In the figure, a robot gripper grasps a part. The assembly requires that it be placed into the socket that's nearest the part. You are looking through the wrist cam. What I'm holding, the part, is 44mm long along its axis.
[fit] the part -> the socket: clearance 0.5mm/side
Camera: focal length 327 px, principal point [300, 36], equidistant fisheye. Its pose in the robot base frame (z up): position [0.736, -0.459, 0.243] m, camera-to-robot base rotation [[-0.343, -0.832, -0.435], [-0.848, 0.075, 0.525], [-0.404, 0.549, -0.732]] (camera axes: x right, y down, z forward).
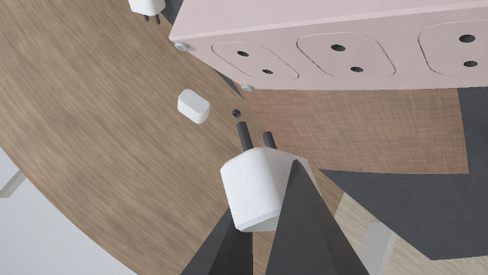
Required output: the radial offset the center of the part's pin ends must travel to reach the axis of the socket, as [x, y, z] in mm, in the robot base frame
[8.0, 1.0, 4.2]
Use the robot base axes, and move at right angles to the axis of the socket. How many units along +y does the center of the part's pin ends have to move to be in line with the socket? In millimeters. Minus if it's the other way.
1.0
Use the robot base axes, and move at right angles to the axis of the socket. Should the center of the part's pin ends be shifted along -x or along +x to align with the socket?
+x
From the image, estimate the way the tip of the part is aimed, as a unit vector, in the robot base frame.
[0.43, 0.56, -0.71]
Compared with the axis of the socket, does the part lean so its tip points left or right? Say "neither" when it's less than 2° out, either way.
left
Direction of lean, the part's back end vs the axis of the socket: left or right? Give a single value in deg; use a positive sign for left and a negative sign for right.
-27
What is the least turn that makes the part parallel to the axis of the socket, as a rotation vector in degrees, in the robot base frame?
[-30, 3, -16]
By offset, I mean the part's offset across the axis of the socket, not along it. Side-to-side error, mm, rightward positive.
6.8 mm
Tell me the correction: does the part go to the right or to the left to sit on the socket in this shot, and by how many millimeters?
To the left, 6.8 millimeters
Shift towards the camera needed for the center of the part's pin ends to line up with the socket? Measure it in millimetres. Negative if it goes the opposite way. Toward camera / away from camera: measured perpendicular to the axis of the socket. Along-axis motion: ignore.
6.1
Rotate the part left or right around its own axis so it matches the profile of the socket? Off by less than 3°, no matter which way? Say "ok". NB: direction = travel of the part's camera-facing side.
ok
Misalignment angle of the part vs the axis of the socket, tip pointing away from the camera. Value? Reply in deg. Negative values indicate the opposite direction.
22
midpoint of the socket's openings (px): [255, 63]
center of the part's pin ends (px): [254, 128]
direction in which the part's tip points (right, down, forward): [-0.33, -0.70, 0.63]
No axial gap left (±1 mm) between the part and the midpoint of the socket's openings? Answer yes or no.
no
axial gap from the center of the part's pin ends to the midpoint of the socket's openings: 28.0 mm
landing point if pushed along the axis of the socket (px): [268, 71]
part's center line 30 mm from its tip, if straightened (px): [238, 193]
